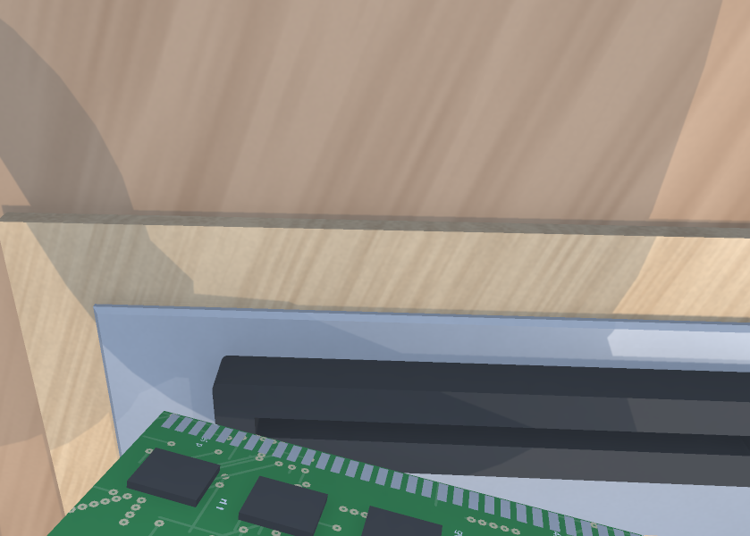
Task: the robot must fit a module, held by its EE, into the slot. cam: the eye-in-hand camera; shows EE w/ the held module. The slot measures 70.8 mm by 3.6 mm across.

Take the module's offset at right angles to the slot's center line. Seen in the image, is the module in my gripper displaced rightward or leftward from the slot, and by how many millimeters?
Leftward, 14.4 mm

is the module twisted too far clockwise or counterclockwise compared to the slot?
clockwise

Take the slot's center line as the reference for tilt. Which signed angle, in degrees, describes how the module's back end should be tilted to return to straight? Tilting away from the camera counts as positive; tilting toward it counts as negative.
+12.0°

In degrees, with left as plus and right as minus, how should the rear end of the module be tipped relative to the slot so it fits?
-8.2°
